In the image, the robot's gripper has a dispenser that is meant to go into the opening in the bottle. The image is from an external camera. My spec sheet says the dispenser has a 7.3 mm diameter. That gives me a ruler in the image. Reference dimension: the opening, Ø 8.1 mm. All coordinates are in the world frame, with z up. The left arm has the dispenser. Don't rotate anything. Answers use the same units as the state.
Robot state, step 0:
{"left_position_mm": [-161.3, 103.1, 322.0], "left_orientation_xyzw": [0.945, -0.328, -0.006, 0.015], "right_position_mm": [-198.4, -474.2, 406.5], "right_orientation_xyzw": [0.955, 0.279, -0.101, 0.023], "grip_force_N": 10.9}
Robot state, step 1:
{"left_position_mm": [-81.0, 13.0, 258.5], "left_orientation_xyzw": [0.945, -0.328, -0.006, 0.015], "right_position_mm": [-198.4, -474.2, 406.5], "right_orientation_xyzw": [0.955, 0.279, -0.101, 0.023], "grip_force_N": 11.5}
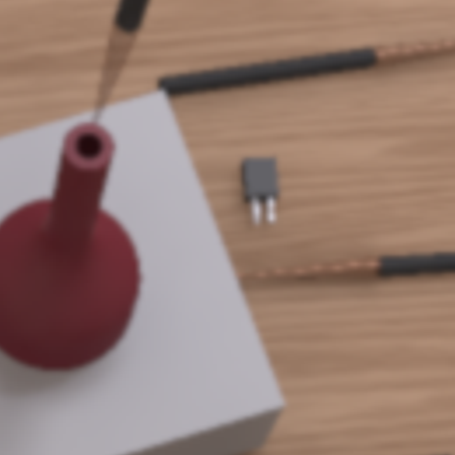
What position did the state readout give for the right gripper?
[-198.4, -474.2, 406.5]

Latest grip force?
11.5 N

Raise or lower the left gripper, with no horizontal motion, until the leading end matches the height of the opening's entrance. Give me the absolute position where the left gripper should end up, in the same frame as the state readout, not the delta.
[-81.0, 13.0, 246.6]

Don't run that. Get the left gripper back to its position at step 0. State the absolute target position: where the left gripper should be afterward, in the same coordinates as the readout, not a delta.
[-161.3, 103.1, 322.0]

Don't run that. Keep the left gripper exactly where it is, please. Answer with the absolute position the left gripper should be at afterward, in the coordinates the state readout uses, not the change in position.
[-81.0, 13.0, 258.5]
